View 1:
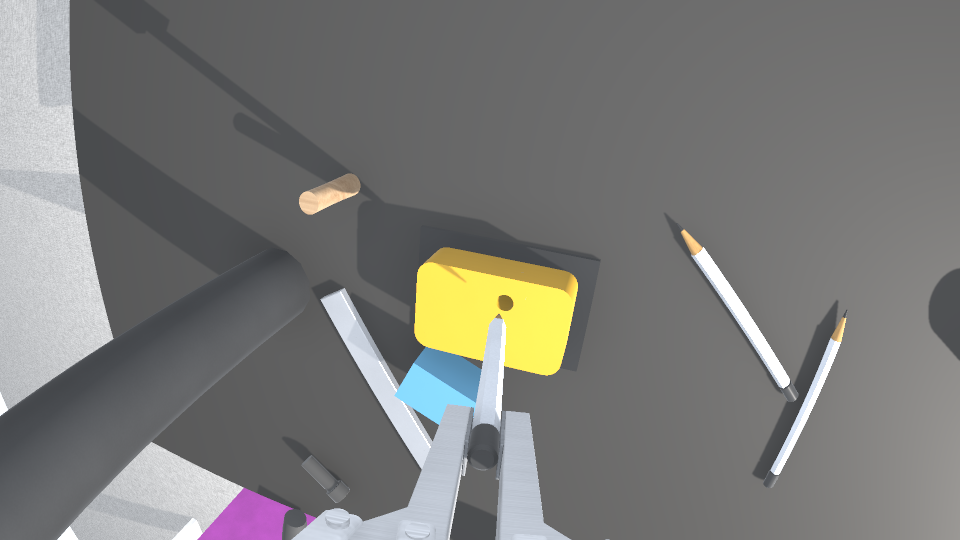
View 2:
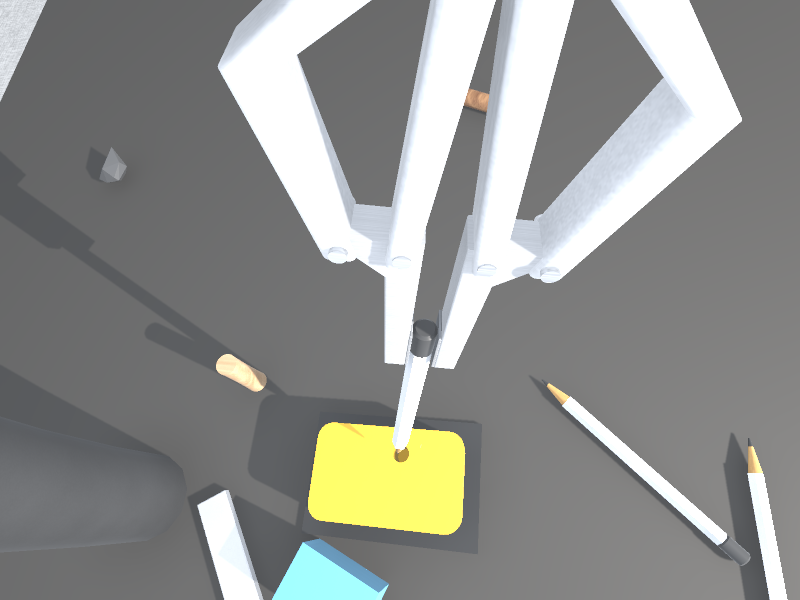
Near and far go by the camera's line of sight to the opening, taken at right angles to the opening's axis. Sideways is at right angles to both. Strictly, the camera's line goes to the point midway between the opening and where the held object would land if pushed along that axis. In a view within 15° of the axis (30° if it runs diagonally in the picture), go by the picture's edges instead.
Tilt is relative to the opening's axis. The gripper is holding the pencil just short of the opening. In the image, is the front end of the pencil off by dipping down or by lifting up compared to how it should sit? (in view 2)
down
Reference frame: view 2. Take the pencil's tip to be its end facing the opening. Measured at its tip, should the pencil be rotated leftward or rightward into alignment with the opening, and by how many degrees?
Rightward, 12°
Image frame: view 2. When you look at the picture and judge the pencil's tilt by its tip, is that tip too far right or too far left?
The tip is too far left.
